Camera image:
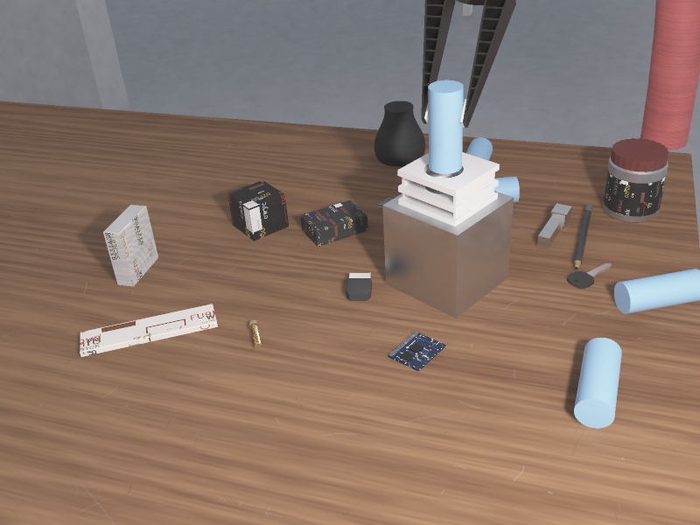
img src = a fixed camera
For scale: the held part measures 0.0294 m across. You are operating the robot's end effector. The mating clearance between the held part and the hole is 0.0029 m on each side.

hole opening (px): (443,169)
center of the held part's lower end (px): (445,166)
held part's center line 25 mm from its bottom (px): (445,140)
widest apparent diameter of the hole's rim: 39 px
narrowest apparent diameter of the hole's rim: 18 px
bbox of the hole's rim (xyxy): [424, 160, 463, 178]
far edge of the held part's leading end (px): (445,159)
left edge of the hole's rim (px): (424,169)
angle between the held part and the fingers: 47 degrees
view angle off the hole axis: 63 degrees
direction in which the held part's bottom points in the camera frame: [0.06, 0.83, 0.55]
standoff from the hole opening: 2.1 mm
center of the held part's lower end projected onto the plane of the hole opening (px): (445,168)
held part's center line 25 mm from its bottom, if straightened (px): (445,140)
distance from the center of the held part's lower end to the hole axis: 1.6 mm
